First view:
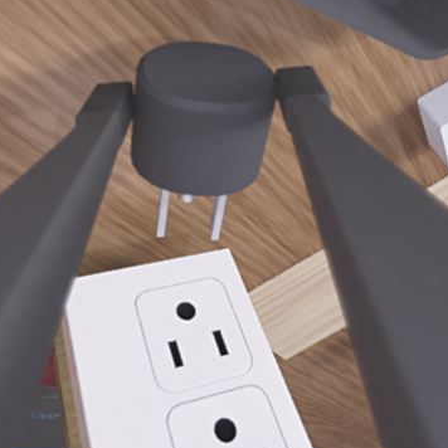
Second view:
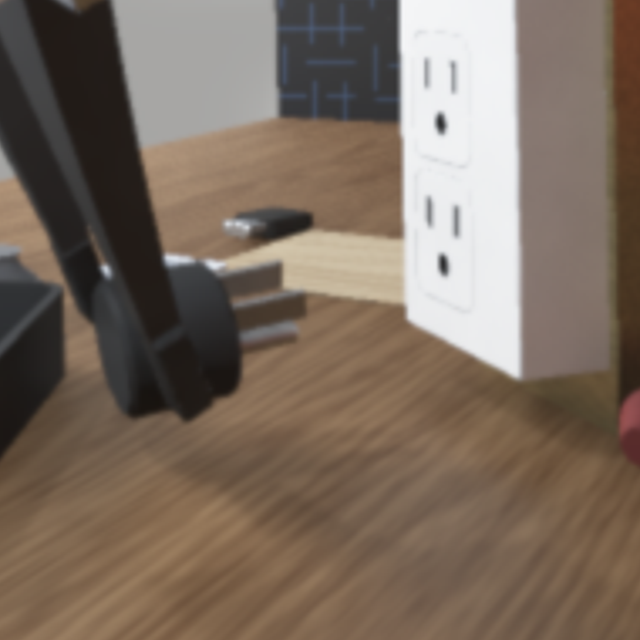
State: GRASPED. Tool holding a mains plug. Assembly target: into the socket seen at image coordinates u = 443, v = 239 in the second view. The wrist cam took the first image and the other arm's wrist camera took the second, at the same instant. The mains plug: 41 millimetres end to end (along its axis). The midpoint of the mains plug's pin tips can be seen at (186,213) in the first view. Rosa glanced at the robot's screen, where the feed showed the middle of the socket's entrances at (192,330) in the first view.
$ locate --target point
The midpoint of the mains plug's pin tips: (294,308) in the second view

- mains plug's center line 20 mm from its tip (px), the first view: (196,150)
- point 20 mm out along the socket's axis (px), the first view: (203,290)
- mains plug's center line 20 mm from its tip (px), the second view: (207,328)
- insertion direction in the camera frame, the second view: [0.96, -0.03, 0.29]
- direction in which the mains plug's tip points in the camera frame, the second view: [0.95, -0.15, 0.27]
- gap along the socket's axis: 37.7 mm
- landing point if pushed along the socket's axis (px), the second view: (451,292)
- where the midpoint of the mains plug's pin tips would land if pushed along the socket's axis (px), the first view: (168,296)

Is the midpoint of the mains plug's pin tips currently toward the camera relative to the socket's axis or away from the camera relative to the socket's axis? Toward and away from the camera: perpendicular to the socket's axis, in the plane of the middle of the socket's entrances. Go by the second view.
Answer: toward

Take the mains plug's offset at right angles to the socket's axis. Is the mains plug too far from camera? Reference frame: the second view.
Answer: No

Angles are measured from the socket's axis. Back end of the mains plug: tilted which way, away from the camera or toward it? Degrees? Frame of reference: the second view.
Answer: Away from the camera, 2°

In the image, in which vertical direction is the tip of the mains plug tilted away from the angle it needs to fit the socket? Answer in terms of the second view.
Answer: Up

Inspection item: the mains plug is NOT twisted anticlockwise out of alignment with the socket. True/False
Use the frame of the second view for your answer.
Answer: True

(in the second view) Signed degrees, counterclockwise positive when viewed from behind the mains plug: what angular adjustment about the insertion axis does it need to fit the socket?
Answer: +17
